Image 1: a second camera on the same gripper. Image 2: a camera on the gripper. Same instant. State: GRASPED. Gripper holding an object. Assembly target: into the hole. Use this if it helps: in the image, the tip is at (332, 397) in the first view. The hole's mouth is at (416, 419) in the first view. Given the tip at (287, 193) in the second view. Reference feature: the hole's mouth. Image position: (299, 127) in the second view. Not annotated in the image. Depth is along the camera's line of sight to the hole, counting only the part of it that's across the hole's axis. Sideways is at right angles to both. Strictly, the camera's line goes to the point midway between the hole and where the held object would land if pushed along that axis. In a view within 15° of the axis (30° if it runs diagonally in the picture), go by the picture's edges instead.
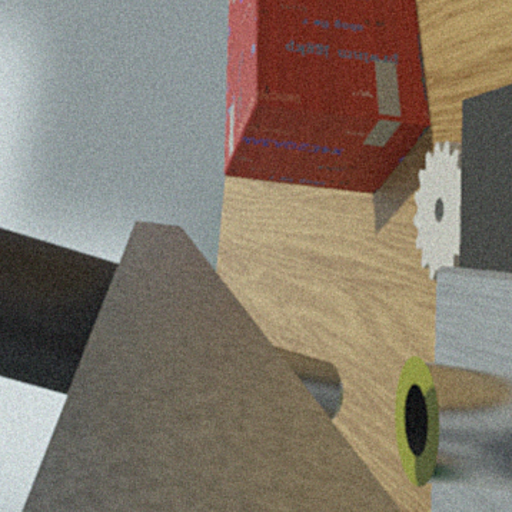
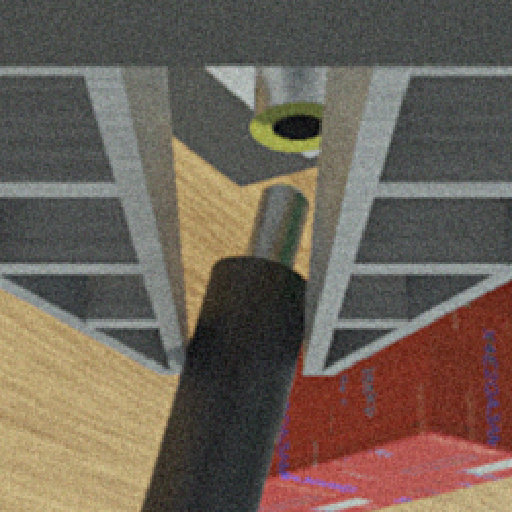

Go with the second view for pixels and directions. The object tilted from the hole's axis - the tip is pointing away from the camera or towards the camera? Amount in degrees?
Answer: away, 5 deg

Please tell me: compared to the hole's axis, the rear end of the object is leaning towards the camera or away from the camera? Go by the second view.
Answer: towards

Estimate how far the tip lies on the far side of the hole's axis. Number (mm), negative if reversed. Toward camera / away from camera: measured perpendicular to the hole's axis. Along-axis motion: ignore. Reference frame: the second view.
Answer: 0.0

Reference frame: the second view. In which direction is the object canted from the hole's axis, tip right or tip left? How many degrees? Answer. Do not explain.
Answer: right, 14 deg

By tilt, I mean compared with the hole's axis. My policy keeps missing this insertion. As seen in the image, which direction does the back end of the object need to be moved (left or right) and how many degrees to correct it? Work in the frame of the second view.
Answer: Right, 14 degrees
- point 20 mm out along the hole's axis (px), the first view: (194, 394)
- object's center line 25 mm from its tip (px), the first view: (67, 319)
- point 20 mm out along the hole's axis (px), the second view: (301, 300)
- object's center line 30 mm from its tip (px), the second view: (216, 450)
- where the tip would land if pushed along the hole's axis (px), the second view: (287, 127)
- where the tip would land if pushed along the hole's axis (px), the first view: (419, 407)

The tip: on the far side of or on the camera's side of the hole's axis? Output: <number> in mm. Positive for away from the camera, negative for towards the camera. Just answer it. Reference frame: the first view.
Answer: -0.8

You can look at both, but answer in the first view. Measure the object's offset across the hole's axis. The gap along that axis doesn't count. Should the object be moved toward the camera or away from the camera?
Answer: away from the camera
